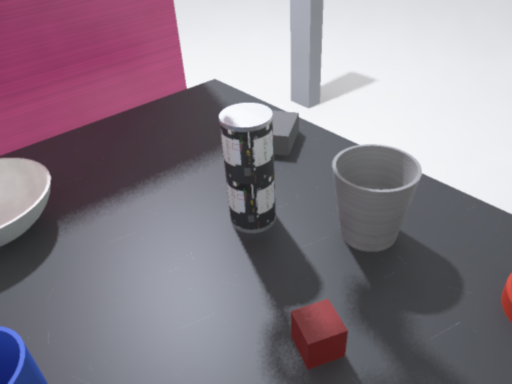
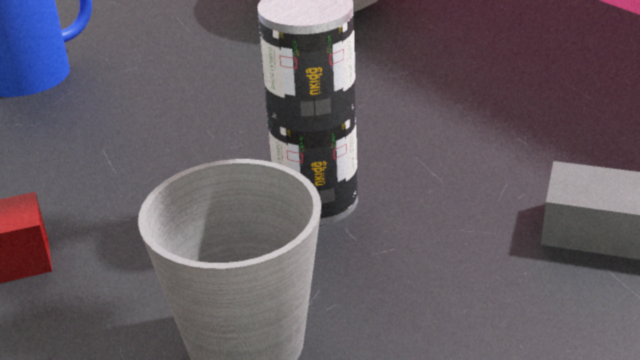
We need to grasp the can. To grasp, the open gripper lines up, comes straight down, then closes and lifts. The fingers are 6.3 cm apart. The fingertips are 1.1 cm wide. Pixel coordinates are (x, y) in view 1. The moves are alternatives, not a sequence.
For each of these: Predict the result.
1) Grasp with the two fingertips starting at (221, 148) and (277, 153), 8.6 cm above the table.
It's held firmly, and lifts cleanly.
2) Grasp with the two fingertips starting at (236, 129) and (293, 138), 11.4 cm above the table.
A finger hits the can on the way in.
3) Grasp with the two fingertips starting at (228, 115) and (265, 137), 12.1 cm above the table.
It's held firmly, and lifts cleanly.
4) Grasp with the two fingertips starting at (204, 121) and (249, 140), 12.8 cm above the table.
A finger catches its edge, and pushes it aside.
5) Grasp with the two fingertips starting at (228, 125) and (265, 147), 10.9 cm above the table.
It's held firmly, and lifts cleanly.
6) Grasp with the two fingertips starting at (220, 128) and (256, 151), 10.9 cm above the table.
It's held firmly, and lifts cleanly.
